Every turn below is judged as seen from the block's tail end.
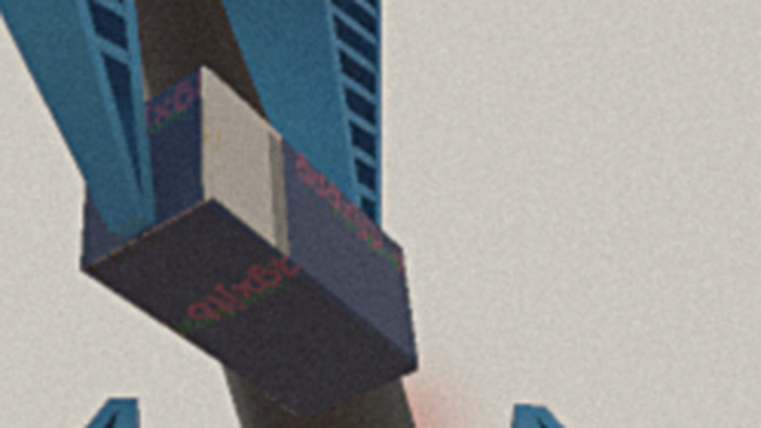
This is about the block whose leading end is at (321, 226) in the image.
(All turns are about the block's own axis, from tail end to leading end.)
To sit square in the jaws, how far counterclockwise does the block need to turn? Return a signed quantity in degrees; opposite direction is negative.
-17

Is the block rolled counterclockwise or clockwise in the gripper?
counterclockwise
